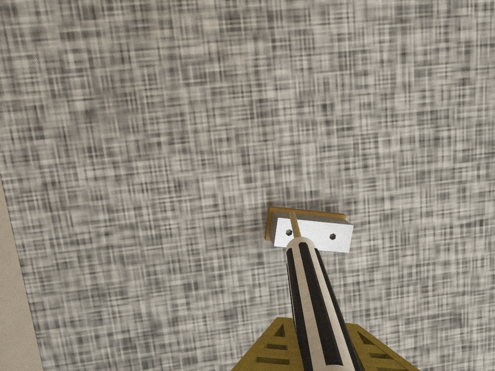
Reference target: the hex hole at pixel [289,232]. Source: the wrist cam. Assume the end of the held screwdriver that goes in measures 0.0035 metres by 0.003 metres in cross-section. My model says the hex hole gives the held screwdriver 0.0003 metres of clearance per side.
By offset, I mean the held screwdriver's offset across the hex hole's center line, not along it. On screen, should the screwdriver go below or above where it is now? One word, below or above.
below

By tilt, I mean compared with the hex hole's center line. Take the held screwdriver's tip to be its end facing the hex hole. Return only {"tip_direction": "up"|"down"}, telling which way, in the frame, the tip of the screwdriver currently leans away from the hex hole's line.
{"tip_direction": "up"}

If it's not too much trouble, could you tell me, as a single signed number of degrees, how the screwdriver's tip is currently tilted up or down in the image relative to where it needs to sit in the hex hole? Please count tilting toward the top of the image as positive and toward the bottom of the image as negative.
+5.0°

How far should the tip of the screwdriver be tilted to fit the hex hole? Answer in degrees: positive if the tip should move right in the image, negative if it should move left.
-9.1°

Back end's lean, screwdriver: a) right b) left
b

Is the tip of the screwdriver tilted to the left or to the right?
The tip is tilted to the right.

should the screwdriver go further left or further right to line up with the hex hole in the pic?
further right

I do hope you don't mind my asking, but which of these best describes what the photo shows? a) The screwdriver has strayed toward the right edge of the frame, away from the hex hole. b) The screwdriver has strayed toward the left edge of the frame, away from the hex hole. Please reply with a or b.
b

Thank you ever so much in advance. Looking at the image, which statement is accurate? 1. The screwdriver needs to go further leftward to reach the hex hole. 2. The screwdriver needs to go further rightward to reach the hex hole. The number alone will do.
2
